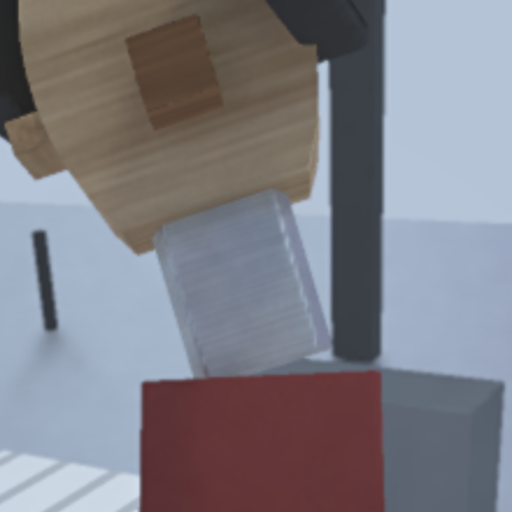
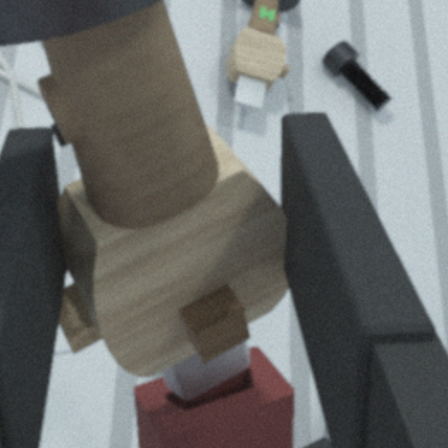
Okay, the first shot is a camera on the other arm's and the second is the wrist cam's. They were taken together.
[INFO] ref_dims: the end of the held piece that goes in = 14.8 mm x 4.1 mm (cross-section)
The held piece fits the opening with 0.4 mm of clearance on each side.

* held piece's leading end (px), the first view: (264, 367)
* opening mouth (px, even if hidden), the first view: (264, 396)
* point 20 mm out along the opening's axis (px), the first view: (263, 214)
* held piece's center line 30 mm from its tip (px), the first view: (180, 87)
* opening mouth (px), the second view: (213, 389)
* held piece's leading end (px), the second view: (213, 374)
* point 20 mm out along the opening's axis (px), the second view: (210, 287)
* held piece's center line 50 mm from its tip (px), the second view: (144, 155)
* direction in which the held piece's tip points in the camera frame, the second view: [0.23, 0.72, 0.66]
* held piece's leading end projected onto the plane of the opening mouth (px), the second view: (213, 389)
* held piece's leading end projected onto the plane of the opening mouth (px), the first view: (264, 396)
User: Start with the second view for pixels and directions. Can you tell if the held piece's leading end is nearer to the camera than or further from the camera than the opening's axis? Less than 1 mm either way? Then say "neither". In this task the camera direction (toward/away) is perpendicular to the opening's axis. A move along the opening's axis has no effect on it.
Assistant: neither
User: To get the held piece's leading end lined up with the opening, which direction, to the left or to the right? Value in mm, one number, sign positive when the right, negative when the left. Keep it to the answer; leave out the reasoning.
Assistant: 0
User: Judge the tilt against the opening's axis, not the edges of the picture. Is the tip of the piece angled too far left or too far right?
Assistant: Too far right
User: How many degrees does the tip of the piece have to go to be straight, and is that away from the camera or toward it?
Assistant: 18°, toward the camera
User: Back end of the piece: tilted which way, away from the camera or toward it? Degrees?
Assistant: Toward the camera, 18°
